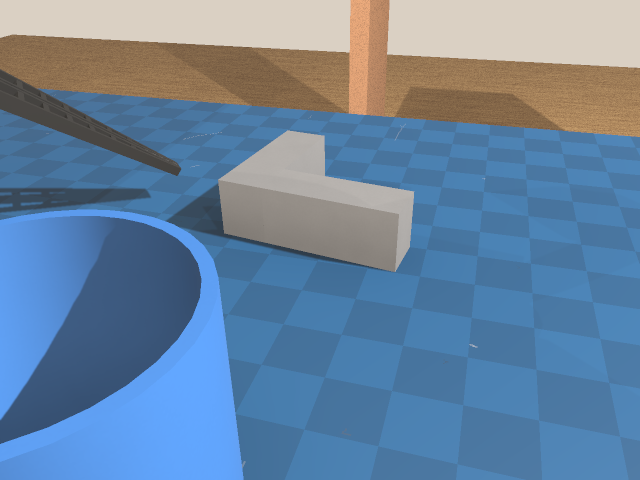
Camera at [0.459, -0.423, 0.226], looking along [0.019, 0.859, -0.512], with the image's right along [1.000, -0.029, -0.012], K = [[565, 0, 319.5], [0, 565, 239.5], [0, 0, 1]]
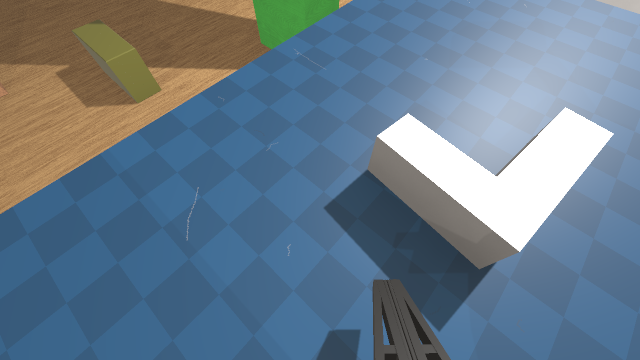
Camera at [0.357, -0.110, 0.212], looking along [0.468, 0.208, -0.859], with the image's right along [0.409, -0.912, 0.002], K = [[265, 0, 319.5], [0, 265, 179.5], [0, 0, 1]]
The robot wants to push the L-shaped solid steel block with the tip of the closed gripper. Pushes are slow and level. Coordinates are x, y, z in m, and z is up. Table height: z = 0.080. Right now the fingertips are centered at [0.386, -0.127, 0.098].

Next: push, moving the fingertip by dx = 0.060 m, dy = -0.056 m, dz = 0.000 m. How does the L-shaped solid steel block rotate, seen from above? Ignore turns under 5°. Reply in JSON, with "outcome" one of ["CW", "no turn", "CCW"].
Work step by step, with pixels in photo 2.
The push goes from [385, 283] to [537, 211].
In photo 2, it goes mostly right.
The center of mass is at [487, 180]. Projected to the push's height, it's at [490, 176].
The push's line passes below the center of mass.
Pushing right, below the center of mass, turns it counterclockwise.
Answer: {"outcome": "CCW"}

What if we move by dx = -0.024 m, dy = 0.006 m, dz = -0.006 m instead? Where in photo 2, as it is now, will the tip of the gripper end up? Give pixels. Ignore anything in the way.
[349, 340]

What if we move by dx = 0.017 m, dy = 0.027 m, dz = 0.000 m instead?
[339, 221]
